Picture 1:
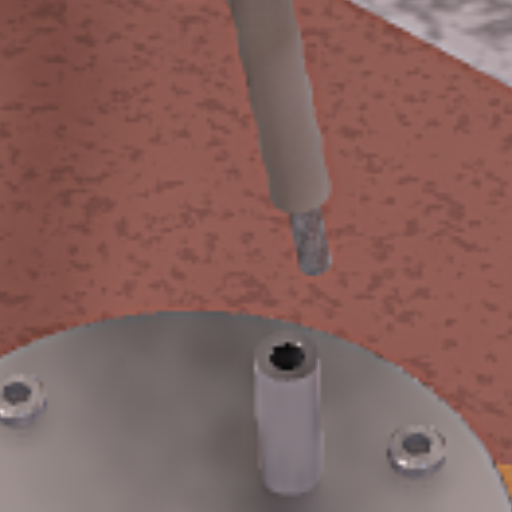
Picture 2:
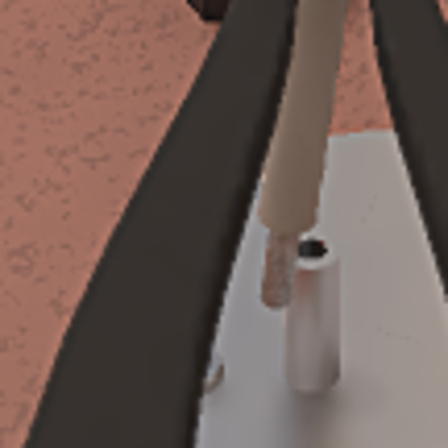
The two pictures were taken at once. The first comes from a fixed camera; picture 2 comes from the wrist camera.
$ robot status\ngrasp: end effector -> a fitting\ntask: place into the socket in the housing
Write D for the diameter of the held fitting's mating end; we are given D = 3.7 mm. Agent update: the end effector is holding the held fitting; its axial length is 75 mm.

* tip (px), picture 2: [275, 298]
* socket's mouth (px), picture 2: [311, 249]
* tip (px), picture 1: [315, 264]
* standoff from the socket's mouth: 2.2 mm
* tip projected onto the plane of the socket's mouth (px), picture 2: [275, 313]

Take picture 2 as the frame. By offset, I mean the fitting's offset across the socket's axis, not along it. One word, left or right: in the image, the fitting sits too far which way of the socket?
left

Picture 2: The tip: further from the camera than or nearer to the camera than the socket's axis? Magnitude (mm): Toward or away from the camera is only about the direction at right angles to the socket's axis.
nearer, 11.1 mm

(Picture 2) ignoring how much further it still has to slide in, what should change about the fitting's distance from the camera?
make it farther
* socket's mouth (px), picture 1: [287, 356]
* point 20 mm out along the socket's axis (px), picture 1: [283, 231]
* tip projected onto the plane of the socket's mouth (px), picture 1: [315, 277]

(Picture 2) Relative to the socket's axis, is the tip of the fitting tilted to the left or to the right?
left

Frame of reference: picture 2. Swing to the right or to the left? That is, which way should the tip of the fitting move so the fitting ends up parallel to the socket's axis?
right
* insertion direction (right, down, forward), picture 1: [-0.01, 0.64, 0.76]
